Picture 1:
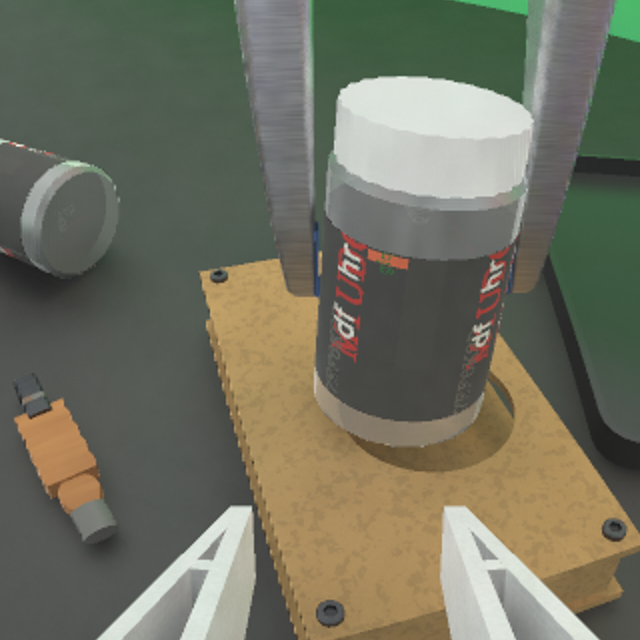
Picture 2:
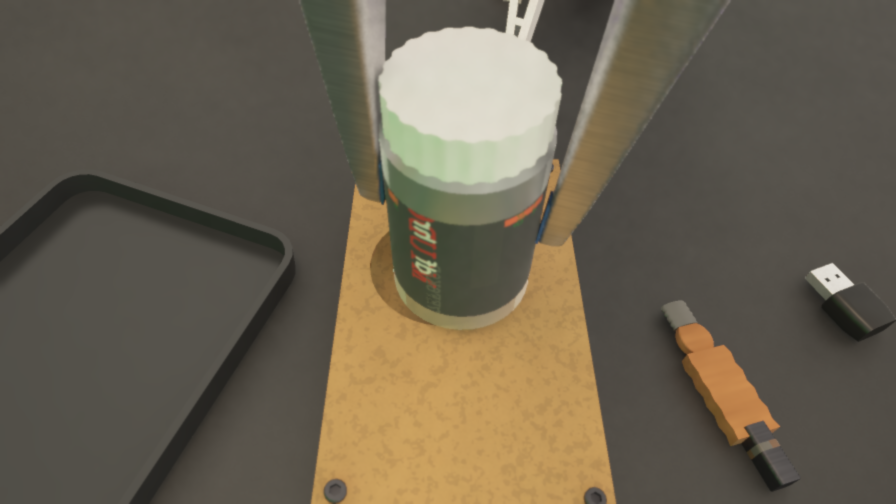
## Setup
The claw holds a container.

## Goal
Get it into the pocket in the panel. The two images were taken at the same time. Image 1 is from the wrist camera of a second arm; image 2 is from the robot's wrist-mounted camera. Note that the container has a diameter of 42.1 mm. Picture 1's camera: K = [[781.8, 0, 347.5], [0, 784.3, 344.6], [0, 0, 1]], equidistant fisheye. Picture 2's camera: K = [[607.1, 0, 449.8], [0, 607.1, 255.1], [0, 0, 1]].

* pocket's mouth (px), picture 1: (427, 406)
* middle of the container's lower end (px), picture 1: (397, 395)
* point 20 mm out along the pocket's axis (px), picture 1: (433, 343)
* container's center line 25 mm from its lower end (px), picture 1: (409, 311)
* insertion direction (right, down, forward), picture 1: [-0.01, 0.78, 0.63]
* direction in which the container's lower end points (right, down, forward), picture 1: [-0.07, 0.81, 0.58]
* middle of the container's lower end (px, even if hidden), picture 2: (461, 275)
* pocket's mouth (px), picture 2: (439, 267)
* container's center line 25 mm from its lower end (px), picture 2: (463, 224)
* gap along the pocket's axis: 1.9 mm
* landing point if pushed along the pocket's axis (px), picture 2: (460, 278)
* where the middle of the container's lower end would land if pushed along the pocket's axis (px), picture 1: (396, 400)

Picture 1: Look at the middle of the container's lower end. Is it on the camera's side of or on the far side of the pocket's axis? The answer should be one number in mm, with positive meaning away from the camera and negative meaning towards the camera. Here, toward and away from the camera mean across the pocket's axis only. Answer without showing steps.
1.0

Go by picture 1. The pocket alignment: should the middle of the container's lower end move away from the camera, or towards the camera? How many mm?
1.0 mm towards

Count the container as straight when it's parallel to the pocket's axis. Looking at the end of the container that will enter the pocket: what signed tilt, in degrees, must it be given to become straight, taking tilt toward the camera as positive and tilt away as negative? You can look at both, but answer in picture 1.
-4°

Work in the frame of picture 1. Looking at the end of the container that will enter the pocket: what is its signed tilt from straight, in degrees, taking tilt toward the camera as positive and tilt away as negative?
4°

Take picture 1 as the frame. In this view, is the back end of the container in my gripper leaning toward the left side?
No

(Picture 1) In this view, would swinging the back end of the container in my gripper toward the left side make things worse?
No
